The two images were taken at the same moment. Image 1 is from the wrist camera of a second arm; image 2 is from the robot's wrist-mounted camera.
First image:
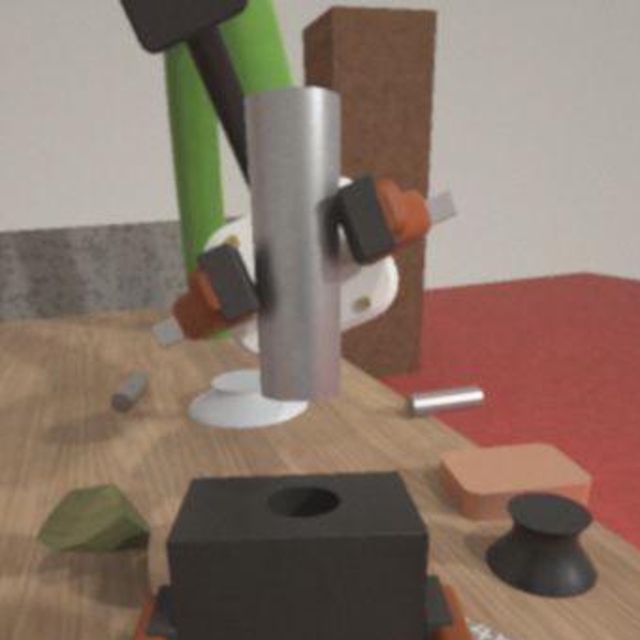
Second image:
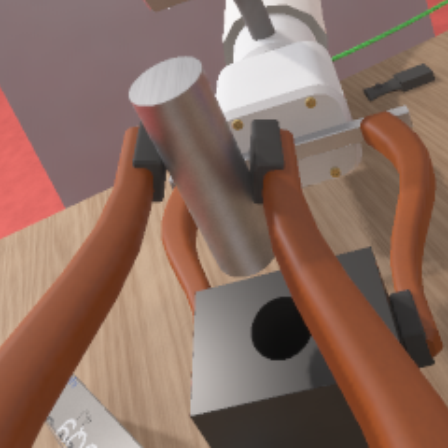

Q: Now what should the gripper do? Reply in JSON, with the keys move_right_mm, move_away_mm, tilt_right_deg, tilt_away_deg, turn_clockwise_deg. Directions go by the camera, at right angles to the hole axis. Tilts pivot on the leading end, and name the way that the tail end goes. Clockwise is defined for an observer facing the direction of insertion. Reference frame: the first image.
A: {"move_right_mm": -0.1, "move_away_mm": 3.4, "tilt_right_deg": 0, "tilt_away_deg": 0, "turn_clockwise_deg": 0}
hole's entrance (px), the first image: (303,500)
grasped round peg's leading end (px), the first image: (300,391)
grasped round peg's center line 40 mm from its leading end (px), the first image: (294,161)
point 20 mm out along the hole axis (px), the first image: (300,411)
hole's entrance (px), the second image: (281,326)
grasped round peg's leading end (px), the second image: (247,247)
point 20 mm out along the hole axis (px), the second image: (255,273)
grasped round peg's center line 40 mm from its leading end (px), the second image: (182,115)
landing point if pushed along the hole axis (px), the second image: (280,314)
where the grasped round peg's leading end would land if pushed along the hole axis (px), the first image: (304,507)
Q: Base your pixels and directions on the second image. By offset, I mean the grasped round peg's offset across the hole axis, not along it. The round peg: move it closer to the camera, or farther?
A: Closer
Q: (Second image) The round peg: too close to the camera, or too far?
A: Too far
